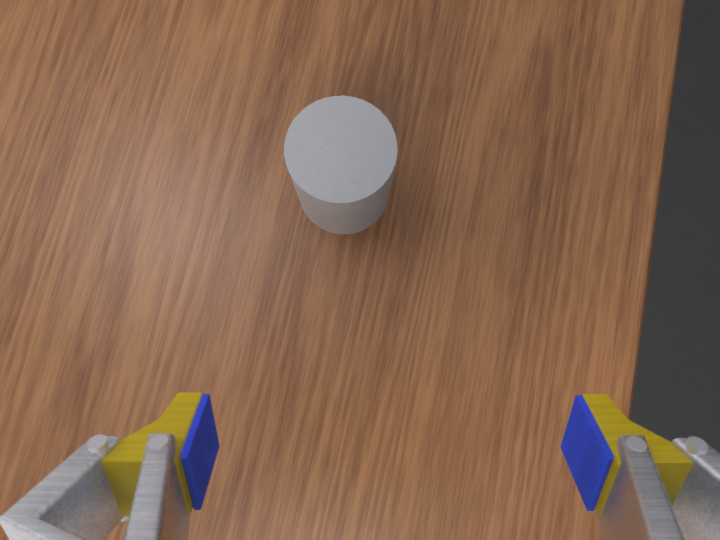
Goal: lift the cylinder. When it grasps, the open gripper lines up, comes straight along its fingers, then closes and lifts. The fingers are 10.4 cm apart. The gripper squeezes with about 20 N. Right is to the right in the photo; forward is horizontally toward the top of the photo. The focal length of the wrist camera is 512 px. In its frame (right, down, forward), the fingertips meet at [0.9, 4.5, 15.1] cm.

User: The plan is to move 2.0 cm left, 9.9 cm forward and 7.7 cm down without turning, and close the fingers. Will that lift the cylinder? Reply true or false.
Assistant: true

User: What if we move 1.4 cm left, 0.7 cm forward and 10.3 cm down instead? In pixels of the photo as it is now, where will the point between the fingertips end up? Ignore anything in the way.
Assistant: [350, 380]

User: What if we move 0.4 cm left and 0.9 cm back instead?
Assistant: [377, 453]

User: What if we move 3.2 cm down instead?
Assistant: [385, 409]

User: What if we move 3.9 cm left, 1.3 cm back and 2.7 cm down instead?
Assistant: [271, 448]

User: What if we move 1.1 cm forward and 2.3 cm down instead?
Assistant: [386, 378]

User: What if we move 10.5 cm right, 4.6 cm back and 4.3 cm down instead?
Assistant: [673, 537]

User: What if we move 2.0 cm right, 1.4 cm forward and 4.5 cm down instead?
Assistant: [434, 368]
